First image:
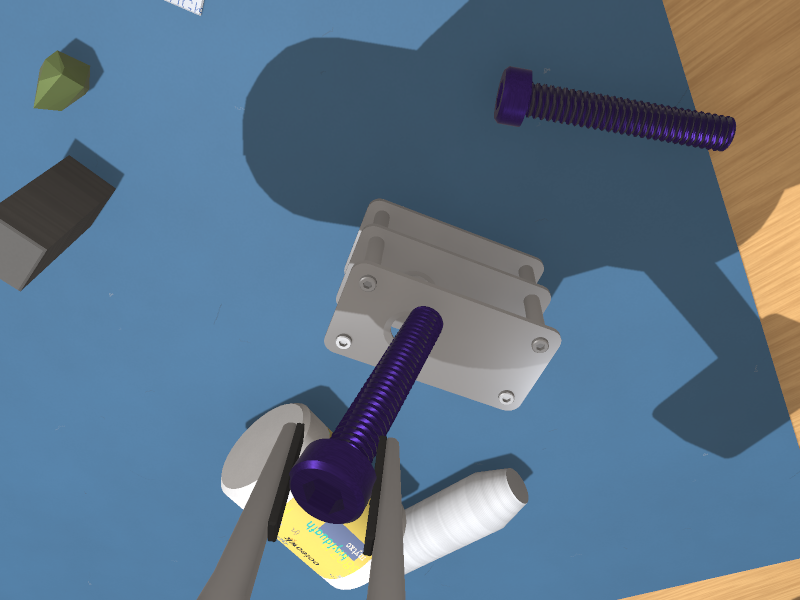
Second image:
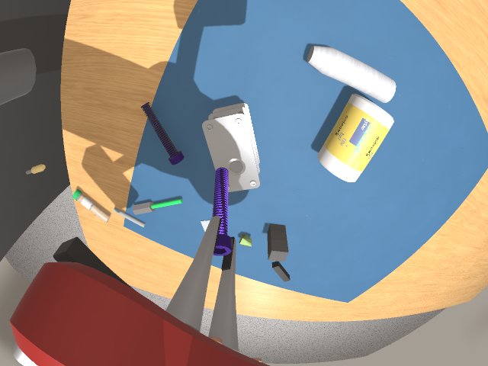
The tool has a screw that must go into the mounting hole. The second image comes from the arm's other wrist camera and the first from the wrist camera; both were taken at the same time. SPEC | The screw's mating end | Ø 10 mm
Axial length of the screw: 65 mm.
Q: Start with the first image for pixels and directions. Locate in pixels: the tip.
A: (426, 321)
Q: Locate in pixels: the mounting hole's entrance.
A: (409, 332)
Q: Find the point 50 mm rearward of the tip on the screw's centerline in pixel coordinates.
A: (355, 442)
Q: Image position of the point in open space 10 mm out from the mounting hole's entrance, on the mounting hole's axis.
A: (407, 354)
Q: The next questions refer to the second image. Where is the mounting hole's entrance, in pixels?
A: (236, 167)
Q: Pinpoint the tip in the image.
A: (222, 171)
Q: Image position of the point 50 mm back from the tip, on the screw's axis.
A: (219, 228)
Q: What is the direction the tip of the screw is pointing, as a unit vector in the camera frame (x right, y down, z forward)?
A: [-0.04, -0.72, 0.69]
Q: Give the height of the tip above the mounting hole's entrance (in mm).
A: 6.6 mm
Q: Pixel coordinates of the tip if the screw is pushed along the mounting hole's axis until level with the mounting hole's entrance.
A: (223, 167)
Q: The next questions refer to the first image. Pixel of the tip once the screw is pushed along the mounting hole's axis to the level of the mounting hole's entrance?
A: (427, 307)
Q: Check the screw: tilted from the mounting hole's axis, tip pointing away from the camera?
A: yes
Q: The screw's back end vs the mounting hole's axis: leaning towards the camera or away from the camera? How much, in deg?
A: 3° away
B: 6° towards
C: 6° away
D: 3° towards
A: D
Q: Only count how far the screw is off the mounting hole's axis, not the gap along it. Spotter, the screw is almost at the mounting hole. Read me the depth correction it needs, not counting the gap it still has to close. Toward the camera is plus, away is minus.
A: -9.2 mm
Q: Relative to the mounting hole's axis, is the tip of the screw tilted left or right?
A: right
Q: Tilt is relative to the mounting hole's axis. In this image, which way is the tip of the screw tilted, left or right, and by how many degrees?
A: Right, 15 degrees
